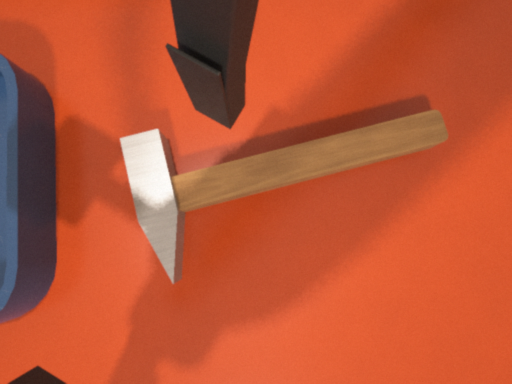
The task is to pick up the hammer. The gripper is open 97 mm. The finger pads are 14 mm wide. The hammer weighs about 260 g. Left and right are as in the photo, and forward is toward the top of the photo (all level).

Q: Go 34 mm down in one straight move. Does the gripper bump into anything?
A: No.
